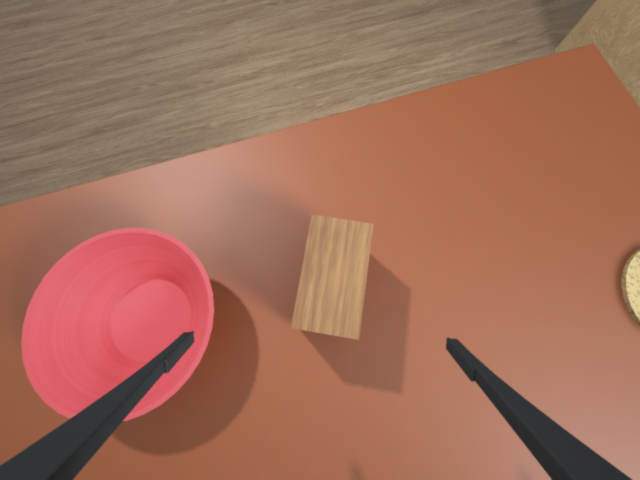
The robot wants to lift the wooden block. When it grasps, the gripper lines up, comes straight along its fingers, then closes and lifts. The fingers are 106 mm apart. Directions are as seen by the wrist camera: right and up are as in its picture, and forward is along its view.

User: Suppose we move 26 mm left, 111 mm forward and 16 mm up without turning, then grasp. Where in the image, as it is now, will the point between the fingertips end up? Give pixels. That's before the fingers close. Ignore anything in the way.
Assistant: [286, 273]

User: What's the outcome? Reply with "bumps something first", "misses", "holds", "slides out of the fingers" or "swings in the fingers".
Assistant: bumps something first
